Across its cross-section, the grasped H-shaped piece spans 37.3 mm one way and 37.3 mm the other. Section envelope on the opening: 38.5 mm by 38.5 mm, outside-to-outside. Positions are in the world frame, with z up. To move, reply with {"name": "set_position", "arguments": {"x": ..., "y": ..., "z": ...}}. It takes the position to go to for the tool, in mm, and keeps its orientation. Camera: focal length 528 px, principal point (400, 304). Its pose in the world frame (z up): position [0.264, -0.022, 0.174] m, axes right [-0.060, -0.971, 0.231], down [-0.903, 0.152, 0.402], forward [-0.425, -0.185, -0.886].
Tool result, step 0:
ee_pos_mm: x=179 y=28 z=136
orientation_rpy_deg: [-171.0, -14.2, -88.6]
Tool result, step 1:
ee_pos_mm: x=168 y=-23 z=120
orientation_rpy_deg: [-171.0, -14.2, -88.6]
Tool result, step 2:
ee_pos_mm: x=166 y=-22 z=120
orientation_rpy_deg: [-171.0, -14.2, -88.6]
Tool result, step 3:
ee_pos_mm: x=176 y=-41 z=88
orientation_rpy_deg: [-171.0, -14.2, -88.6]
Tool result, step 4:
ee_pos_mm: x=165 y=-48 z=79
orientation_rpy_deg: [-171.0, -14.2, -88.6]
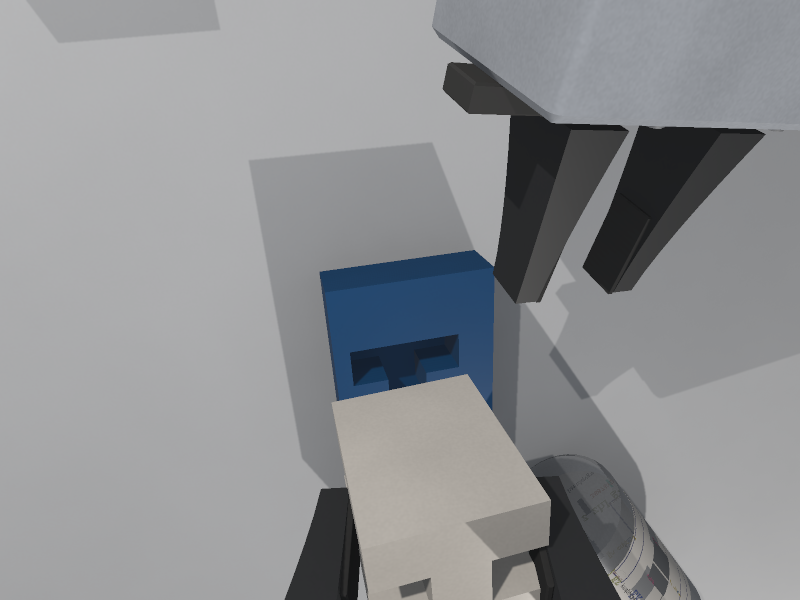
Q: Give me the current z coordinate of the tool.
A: 79 mm

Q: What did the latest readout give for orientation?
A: [-171.0, -14.2, -88.6]

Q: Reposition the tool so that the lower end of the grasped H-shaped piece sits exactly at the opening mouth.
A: {"name": "set_position", "arguments": {"x": 155, "y": -58, "z": 40}}

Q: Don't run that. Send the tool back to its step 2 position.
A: {"name": "set_position", "arguments": {"x": 166, "y": -22, "z": 120}}
